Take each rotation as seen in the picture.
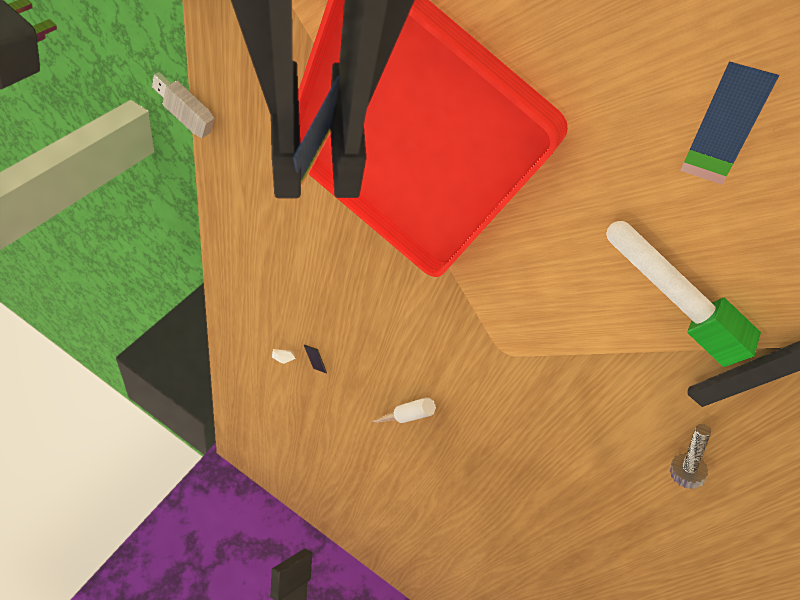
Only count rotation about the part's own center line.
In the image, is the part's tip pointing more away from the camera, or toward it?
Away
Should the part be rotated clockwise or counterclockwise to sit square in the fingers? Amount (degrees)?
Counterclockwise, 30 deg
